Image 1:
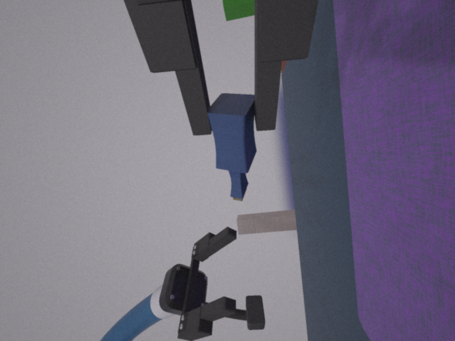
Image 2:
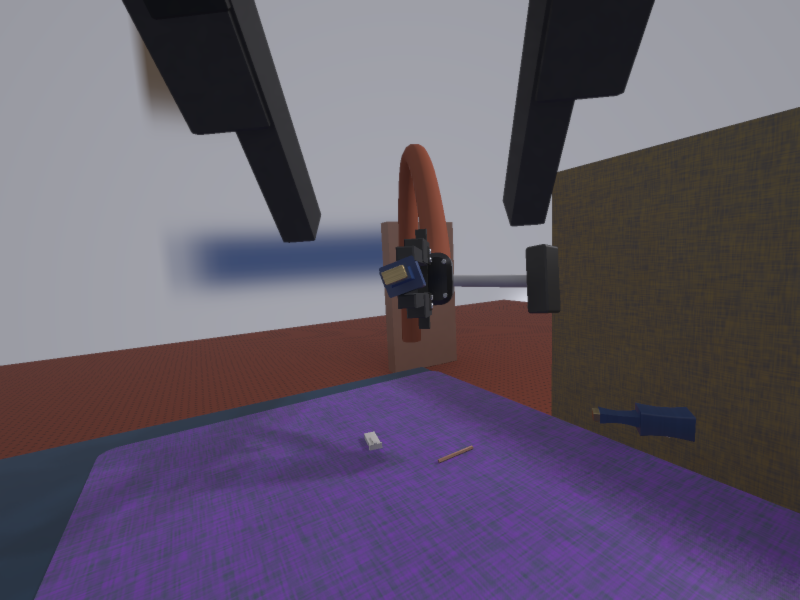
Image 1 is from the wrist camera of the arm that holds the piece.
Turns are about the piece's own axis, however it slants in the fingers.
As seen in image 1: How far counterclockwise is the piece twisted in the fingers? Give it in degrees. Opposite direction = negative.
-19
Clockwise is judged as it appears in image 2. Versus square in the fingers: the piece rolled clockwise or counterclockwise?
counterclockwise
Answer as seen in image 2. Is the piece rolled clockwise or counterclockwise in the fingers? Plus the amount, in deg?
counterclockwise, 19°
